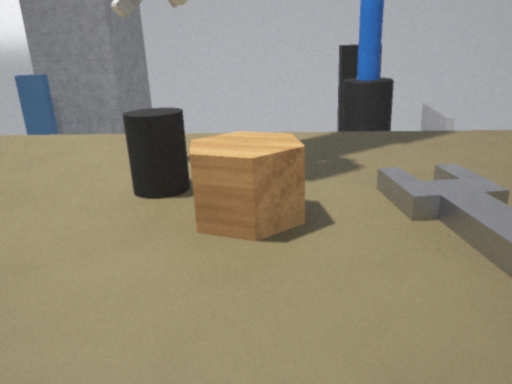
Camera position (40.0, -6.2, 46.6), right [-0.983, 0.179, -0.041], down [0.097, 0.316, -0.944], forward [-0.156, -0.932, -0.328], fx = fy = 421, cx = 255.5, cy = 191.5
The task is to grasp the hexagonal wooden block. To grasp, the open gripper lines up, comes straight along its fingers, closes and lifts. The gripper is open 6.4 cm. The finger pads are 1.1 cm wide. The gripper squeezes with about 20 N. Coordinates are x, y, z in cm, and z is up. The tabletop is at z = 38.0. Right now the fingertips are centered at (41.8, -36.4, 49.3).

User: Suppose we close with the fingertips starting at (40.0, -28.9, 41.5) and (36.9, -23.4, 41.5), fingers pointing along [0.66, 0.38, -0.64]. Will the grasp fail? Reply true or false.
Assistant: false
